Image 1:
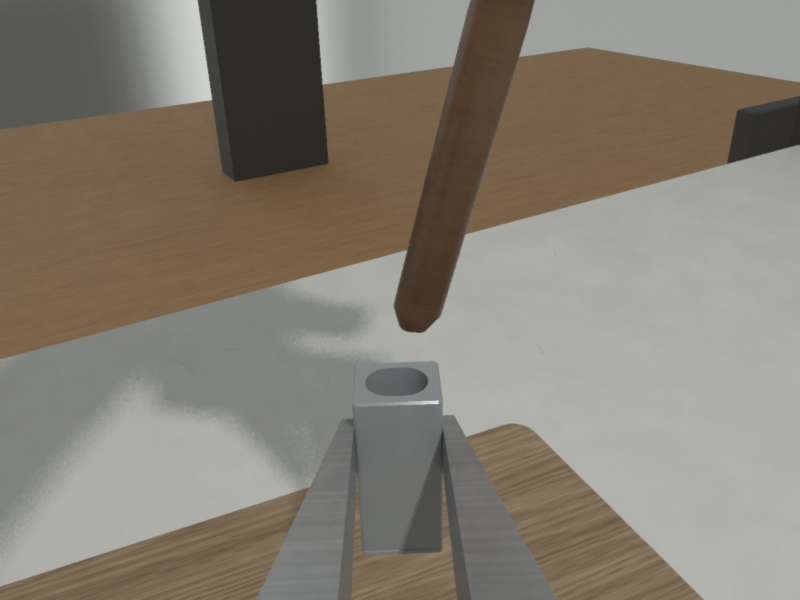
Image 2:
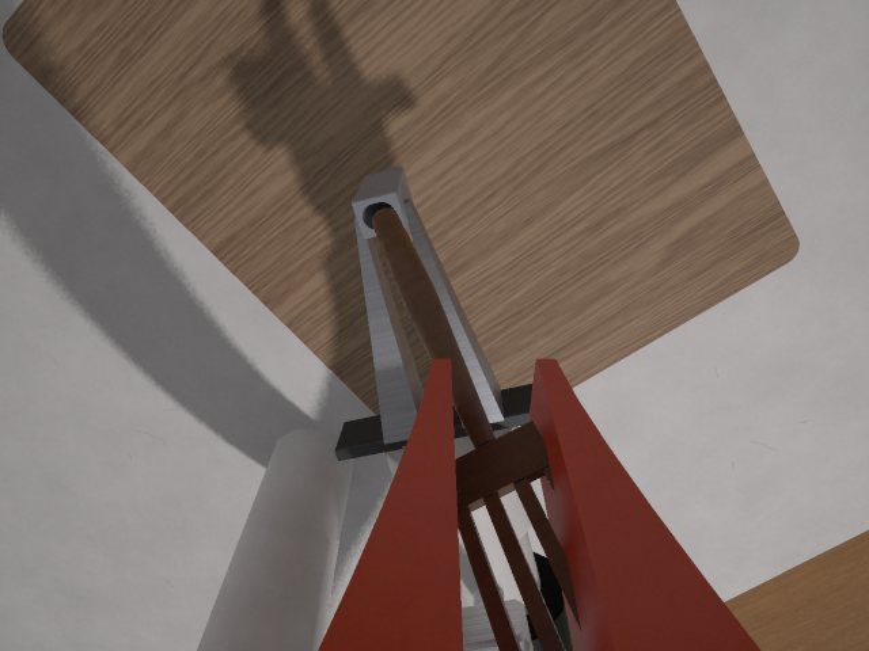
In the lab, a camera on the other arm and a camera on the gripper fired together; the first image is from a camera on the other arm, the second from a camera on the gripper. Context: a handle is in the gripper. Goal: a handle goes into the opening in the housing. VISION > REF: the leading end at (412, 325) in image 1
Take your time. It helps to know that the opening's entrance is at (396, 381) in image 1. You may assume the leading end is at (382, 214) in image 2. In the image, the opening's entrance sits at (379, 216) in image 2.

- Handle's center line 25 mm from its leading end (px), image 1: (445, 208)
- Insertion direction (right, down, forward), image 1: [0.03, 0.89, 0.46]
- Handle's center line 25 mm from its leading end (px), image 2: (396, 245)
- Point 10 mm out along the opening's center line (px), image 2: (376, 225)
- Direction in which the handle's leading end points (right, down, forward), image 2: [-0.24, -0.52, 0.82]
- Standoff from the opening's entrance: 10 mm
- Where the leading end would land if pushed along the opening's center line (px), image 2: (385, 205)
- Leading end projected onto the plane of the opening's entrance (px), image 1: (413, 372)
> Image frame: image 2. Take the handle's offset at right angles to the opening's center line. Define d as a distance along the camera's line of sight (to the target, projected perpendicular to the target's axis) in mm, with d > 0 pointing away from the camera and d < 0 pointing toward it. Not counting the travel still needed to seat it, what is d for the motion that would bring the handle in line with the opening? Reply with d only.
4
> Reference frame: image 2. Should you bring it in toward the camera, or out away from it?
Out away from it
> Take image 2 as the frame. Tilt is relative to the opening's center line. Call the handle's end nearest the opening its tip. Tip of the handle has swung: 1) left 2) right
1
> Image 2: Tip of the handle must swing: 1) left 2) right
2
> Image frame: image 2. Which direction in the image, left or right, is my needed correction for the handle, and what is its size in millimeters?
Left, 1 mm
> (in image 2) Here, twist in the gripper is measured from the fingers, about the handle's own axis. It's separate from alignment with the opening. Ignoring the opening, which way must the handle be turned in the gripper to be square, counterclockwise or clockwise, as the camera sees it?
It must be turned clockwise in the gripper.
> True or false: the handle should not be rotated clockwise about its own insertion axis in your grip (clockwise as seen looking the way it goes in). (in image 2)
False
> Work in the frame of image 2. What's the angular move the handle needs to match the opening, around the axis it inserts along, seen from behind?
10 degrees clockwise
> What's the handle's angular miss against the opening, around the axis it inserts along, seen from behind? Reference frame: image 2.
10 degrees counterclockwise
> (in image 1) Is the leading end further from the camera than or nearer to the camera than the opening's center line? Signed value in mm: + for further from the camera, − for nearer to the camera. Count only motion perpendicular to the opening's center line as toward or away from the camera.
3
